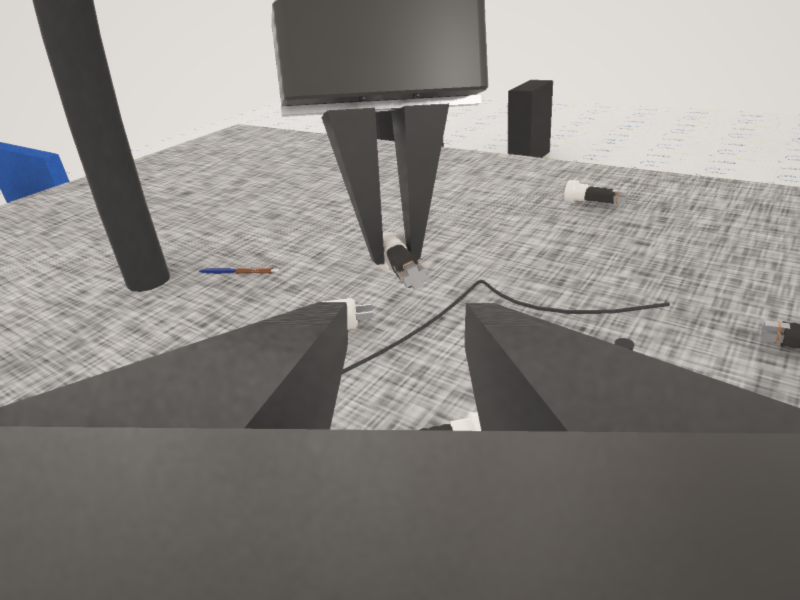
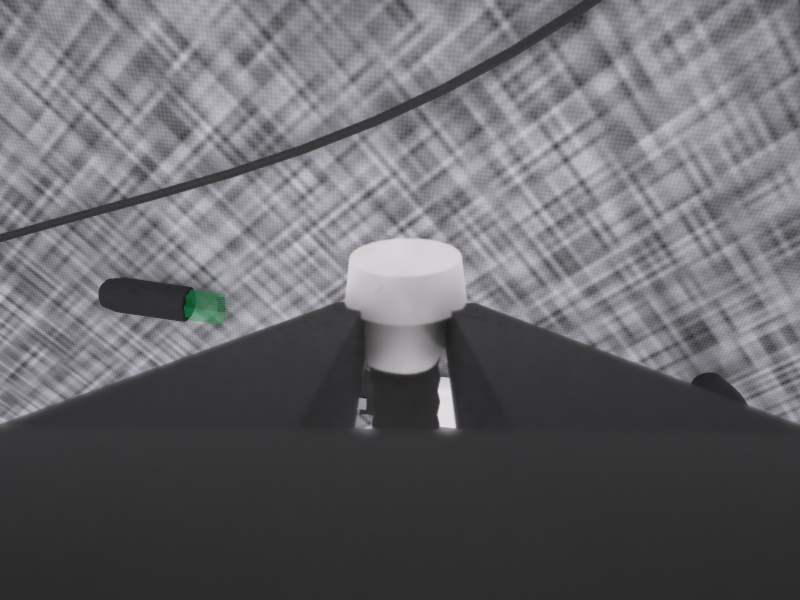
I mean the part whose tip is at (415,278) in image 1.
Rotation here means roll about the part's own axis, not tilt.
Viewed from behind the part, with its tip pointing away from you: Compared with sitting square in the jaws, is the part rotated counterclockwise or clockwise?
clockwise
